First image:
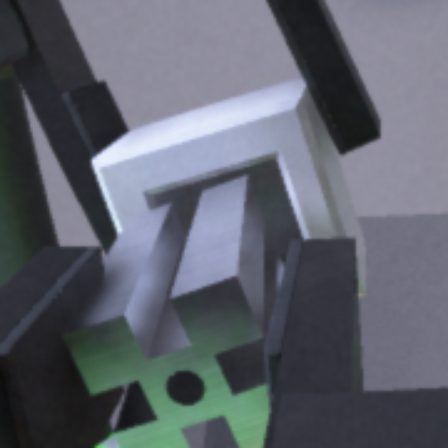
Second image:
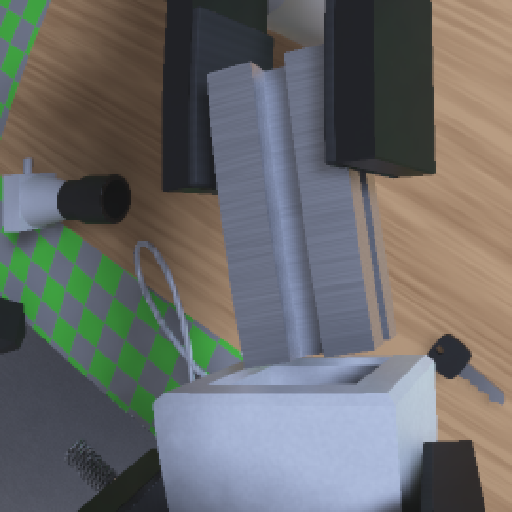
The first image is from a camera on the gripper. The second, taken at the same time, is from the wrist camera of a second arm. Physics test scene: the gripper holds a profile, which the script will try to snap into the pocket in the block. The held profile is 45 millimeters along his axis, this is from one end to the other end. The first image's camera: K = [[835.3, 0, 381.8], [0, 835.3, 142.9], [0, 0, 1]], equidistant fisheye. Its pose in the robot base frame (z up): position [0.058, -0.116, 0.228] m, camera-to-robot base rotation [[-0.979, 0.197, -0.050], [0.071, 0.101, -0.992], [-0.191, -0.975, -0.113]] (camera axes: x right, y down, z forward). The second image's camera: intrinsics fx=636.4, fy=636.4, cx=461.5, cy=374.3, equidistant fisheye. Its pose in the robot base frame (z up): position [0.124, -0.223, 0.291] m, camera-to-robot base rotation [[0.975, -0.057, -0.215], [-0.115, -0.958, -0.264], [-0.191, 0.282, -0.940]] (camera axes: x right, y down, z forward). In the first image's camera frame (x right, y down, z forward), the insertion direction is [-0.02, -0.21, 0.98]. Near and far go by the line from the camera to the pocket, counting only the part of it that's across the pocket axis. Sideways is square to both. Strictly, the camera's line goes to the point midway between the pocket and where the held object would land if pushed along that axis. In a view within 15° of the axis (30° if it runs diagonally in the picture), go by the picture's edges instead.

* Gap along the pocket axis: 3.0 mm
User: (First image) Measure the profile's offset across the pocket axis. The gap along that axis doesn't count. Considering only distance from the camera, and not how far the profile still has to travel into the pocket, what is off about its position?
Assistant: It is too far from the camera
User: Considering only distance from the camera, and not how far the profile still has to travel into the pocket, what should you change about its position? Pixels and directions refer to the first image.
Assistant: Move it closer to the camera
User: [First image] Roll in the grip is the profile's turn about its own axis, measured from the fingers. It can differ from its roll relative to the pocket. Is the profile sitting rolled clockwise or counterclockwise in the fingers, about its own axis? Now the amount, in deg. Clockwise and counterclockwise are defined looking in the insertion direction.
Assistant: Counterclockwise, 16 deg
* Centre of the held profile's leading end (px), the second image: (325, 350)
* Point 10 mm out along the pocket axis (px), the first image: (224, 261)
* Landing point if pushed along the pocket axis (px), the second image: (326, 369)
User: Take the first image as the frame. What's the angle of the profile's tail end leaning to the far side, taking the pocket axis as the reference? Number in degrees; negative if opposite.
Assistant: -4
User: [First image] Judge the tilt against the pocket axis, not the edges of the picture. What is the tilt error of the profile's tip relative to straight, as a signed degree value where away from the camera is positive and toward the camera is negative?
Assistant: +4°
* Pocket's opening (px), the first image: (234, 239)
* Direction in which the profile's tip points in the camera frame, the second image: [0.14, 0.98, 0.16]
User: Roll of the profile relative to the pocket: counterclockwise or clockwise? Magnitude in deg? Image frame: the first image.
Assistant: Counterclockwise, 2 deg
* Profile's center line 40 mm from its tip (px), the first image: (189, 367)
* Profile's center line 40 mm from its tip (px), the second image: (291, 104)
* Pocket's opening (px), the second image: (304, 370)
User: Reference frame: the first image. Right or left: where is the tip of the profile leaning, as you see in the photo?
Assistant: left
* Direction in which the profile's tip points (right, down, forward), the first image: [-0.13, -0.19, 0.97]
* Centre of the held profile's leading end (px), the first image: (211, 254)
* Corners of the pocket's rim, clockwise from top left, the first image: (151, 196), (276, 159), (317, 281), (196, 314)
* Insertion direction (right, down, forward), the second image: [0.03, 0.98, 0.18]
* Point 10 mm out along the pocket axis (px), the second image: (300, 307)
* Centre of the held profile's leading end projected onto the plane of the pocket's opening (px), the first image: (214, 248)
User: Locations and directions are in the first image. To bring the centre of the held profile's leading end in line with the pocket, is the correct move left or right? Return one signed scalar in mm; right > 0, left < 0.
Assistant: 2.2
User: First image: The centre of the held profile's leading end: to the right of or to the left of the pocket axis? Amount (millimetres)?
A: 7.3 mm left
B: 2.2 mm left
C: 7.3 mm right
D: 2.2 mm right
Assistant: B
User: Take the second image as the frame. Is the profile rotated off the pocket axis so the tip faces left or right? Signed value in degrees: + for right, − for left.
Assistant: 6
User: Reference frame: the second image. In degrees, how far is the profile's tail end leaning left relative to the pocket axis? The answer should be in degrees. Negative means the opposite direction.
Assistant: 6
